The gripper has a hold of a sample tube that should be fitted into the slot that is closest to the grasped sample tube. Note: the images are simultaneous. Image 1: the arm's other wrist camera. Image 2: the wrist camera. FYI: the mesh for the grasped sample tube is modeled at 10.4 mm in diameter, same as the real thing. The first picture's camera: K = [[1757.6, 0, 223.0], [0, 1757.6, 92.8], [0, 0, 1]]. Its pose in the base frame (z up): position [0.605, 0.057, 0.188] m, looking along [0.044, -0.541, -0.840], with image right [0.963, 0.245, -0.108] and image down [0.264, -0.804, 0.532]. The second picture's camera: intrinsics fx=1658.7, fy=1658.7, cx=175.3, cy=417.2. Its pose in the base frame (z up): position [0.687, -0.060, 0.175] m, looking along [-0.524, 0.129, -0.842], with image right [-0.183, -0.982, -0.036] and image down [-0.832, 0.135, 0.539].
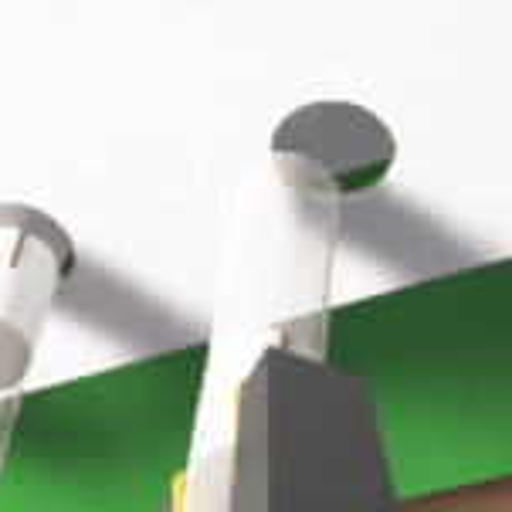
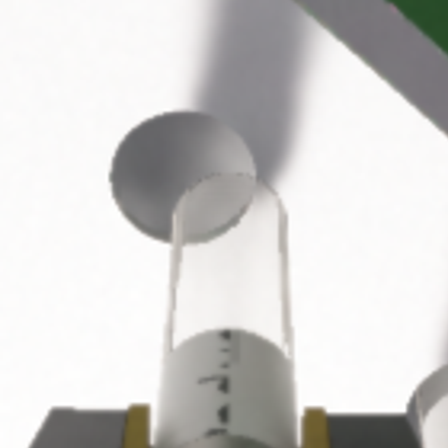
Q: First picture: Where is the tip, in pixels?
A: (289, 189)
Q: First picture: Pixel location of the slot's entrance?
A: (333, 153)
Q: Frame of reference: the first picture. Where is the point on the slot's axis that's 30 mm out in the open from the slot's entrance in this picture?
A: (314, 341)
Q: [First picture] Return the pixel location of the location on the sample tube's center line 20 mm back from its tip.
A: (273, 312)
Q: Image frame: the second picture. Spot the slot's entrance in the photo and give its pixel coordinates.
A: (182, 179)
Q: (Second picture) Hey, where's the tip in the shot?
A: (230, 220)
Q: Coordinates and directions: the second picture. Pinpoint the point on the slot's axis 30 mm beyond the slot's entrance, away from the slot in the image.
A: (169, 346)
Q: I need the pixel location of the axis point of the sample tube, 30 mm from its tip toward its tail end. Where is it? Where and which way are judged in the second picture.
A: (227, 397)
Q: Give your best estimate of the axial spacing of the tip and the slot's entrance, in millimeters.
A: 2.8 mm
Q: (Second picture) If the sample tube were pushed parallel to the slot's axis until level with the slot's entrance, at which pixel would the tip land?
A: (231, 207)
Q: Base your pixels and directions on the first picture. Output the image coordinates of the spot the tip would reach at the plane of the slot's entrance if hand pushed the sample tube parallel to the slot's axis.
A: (291, 173)
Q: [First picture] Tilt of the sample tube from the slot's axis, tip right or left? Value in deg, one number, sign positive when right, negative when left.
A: 0
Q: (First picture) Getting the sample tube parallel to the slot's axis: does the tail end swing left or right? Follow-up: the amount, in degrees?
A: 0°
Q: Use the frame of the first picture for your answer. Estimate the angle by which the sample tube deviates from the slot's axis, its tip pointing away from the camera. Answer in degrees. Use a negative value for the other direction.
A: 0
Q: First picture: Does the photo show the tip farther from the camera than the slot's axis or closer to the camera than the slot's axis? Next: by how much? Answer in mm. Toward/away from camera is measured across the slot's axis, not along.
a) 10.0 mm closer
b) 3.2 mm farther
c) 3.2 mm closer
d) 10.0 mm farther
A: b
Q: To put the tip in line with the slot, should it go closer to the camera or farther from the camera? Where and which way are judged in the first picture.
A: closer
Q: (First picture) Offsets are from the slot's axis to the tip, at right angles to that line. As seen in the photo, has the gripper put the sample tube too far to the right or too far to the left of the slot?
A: It has put it too far to the left.
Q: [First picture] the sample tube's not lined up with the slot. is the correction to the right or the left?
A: to the right
